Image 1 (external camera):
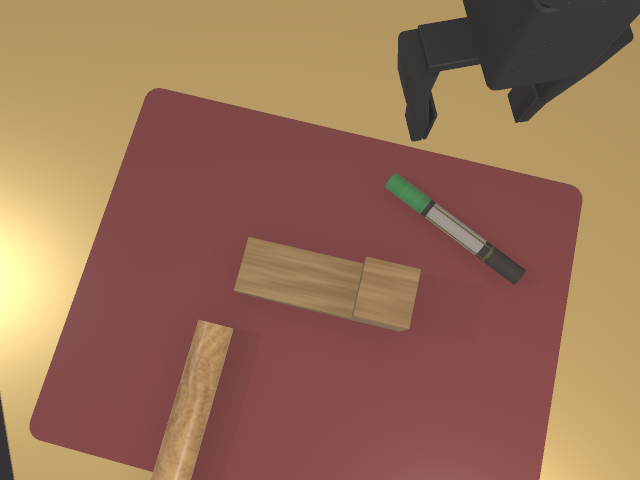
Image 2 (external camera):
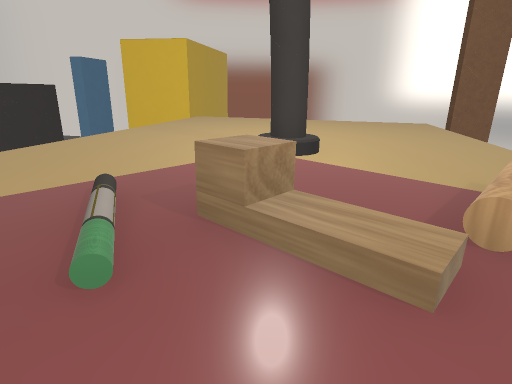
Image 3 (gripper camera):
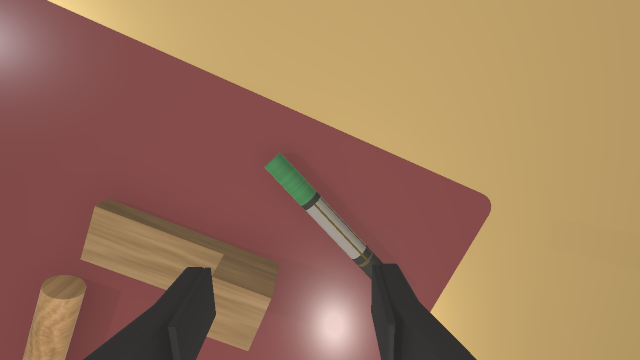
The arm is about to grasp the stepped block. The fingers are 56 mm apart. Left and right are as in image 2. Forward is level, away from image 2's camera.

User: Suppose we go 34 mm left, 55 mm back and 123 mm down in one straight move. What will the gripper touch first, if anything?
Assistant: Nothing
